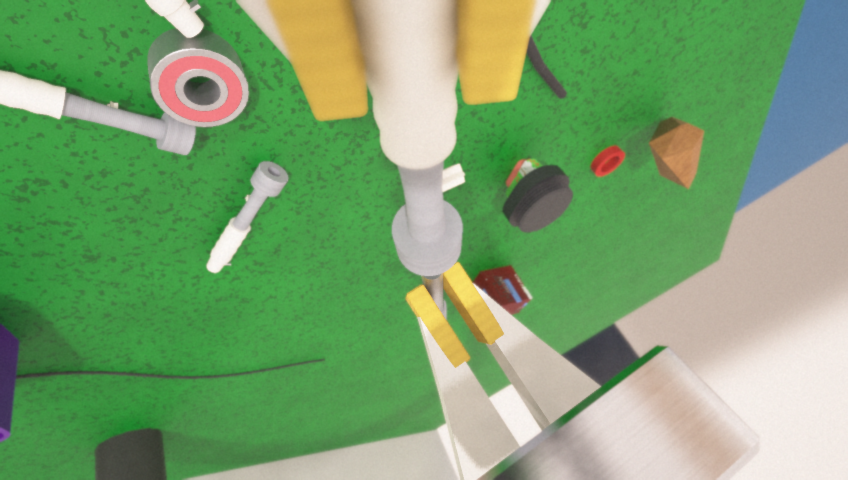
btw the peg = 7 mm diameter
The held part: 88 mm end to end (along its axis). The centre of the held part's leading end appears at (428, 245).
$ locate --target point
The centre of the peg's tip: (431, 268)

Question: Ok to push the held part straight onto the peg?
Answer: Yes. It's lined up and straight, so slide it straight on.
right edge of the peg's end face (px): (442, 267)
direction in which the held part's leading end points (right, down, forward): [0.05, 0.41, 0.91]
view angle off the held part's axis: 23°
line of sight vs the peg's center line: 20°
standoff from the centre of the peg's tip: 18.0 mm
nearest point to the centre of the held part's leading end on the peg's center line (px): (429, 245)
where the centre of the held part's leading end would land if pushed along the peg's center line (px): (431, 268)
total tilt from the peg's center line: 0°
